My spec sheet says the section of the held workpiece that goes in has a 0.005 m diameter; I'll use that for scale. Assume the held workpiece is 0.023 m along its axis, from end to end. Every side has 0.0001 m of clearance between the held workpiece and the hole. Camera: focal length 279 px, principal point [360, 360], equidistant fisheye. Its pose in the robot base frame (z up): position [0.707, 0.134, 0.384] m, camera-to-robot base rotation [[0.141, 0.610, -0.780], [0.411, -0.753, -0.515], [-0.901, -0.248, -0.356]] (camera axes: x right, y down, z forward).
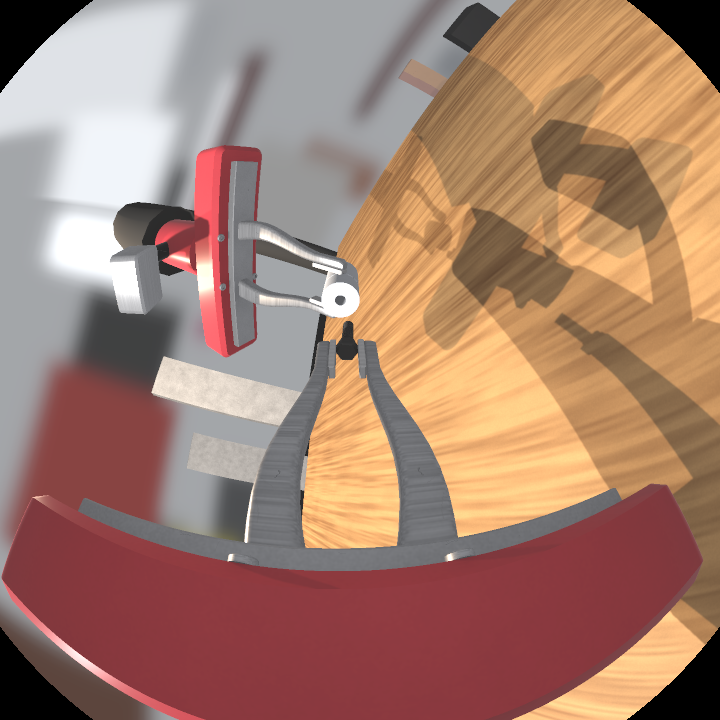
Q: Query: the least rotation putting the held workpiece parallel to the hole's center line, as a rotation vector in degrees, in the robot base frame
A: [0, 1, 0]
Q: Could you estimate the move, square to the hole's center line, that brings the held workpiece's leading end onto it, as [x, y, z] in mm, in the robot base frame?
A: [-0.9, 6.5, 6.9]
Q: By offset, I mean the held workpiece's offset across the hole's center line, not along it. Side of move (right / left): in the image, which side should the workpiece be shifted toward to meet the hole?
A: Left
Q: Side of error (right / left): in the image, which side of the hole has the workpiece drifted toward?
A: Right
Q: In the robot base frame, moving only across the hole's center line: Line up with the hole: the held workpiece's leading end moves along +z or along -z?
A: +z
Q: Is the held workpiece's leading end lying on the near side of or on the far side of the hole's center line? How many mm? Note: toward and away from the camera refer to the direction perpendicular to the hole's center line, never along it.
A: 9 mm to the far side
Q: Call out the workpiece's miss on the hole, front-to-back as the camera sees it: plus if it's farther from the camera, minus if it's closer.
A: +9 mm
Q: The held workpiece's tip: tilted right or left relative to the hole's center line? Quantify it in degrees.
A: 1 deg right
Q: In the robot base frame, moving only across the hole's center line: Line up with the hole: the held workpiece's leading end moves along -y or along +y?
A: +y
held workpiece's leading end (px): [348, 325]
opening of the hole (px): [340, 300]
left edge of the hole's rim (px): [334, 300]
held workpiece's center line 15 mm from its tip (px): [347, 342]
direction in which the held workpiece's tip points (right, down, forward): [-0.01, -0.57, 0.82]
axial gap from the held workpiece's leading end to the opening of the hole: 9 mm
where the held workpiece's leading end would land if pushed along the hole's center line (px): [348, 316]
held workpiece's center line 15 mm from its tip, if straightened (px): [348, 342]
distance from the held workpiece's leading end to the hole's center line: 10 mm
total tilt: 1 deg
